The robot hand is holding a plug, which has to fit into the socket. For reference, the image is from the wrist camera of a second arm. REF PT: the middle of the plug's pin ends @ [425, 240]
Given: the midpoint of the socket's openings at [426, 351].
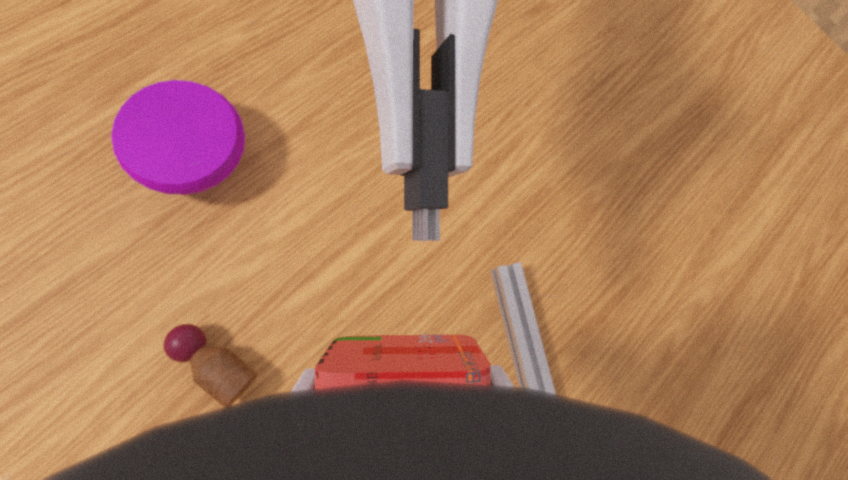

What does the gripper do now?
Roll the plug 16° clockwise, as seen from its back end. Then push it straight in.
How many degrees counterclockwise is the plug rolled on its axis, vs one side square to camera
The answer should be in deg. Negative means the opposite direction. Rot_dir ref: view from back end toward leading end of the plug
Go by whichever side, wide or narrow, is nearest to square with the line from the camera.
19
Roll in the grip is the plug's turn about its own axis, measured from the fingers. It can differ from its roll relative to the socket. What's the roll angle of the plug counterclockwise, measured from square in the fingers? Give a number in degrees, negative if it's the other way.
0
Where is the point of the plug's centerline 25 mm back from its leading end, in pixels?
[425, 121]
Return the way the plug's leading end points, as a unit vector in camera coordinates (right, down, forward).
[0.00, 1.00, 0.02]
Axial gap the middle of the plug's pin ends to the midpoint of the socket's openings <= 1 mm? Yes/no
No
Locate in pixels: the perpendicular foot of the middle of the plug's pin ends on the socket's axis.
[425, 240]
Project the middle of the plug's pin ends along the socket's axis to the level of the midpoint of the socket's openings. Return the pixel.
[425, 351]
